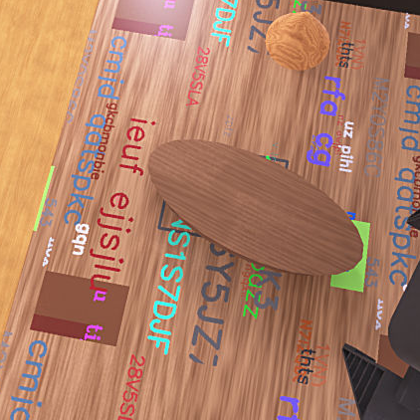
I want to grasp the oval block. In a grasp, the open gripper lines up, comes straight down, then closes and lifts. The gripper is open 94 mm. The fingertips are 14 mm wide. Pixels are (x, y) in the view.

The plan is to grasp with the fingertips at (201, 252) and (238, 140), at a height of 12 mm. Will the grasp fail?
No
